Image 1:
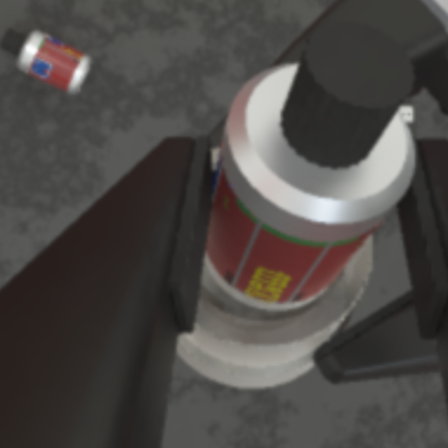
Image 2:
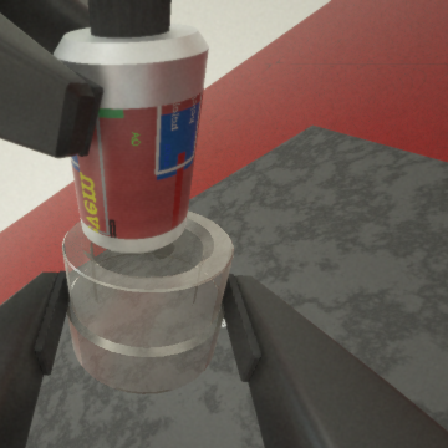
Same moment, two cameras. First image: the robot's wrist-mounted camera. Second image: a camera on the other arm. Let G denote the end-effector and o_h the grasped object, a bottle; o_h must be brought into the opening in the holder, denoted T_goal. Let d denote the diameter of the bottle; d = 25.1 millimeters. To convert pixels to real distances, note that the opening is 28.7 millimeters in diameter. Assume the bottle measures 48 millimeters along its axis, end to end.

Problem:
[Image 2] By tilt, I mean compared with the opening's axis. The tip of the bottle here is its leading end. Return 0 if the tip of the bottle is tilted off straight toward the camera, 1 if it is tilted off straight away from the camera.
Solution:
1
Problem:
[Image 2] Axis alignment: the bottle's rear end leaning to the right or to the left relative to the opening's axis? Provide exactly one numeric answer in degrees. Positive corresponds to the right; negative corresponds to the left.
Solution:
-1
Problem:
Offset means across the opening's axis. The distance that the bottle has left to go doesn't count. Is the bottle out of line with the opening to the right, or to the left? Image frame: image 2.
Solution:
left
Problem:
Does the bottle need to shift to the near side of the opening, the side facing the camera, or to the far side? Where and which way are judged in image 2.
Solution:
near
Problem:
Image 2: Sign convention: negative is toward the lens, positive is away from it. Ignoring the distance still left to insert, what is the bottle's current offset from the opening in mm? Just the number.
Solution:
1.1
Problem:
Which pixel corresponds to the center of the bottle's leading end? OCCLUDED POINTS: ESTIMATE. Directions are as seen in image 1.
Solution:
(268, 246)
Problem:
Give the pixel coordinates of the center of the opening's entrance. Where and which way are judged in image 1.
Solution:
(263, 234)
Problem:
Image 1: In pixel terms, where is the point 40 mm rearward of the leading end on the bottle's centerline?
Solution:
(336, 109)
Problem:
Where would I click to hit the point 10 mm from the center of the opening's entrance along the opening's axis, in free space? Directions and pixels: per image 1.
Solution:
(267, 211)
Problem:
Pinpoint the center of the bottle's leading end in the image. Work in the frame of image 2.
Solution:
(133, 226)
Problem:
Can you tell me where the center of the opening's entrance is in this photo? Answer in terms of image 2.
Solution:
(146, 238)
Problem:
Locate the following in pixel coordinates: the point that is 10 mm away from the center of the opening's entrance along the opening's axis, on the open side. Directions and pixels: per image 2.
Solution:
(148, 199)
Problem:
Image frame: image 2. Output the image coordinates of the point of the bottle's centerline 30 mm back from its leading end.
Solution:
(130, 79)
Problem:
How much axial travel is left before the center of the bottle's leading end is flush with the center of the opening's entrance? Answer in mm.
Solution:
2.6 mm
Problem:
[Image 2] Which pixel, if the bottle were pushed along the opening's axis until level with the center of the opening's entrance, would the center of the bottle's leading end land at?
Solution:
(133, 236)
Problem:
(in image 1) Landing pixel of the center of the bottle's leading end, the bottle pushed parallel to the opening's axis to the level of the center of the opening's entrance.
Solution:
(267, 251)
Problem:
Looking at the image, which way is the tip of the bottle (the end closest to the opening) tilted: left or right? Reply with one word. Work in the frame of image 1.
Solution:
left
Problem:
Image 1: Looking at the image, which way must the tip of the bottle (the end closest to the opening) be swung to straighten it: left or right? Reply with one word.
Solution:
right
